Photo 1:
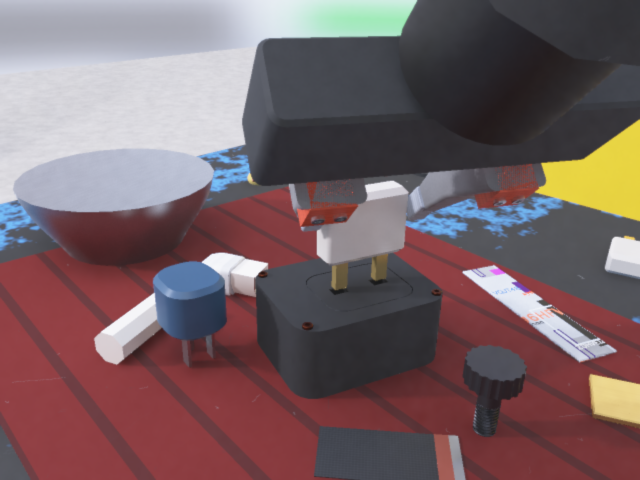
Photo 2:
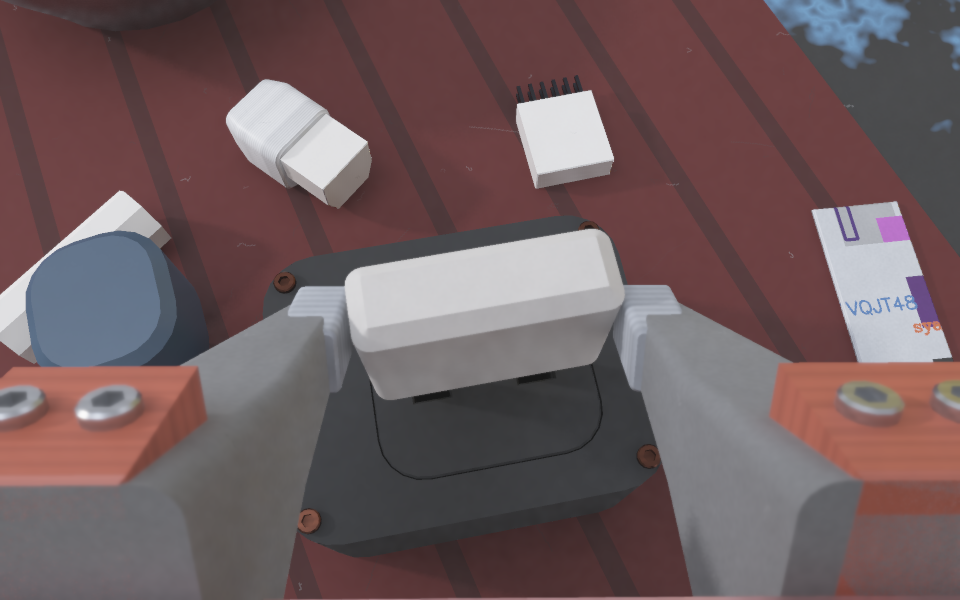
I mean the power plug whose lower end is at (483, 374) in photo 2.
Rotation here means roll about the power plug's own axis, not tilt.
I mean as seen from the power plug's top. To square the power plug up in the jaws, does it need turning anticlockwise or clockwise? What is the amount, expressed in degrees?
Clockwise, 10°

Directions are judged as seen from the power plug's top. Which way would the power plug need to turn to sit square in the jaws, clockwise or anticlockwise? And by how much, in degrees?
Clockwise, 10°

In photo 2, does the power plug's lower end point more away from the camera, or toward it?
Away

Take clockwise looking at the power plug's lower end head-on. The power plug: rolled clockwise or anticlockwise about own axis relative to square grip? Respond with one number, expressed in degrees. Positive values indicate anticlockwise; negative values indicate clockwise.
-10
